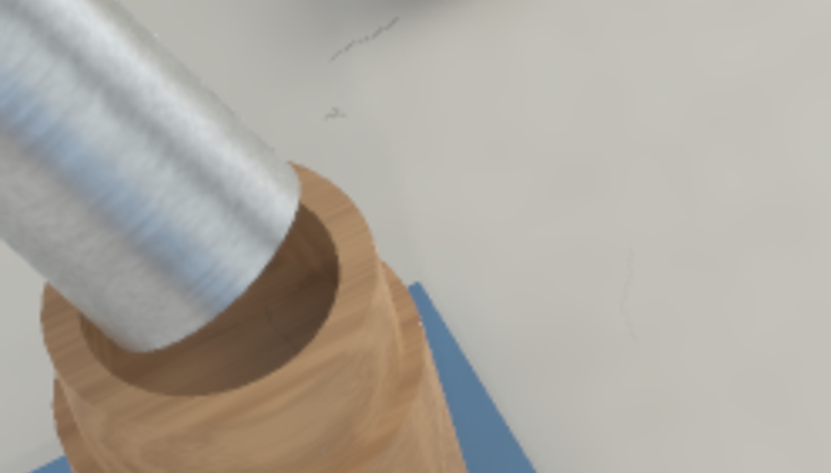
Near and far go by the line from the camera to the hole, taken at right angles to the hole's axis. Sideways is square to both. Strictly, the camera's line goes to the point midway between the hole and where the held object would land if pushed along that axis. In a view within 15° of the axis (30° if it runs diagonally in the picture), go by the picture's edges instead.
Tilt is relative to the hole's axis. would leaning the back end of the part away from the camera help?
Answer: no
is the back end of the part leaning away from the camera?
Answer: yes
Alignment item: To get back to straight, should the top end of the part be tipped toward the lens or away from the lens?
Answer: The top end should be tipped 24° toward the lens.
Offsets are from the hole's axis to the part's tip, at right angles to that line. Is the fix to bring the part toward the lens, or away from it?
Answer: Away from the lens, 1.1 mm.
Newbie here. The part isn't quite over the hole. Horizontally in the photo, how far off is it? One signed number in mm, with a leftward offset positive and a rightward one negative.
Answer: -0.6 mm
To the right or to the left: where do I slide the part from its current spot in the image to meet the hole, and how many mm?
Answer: To the left, 0.6 mm
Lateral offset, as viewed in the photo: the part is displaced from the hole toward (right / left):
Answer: Right
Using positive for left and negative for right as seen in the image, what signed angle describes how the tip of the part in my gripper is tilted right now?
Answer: -24°
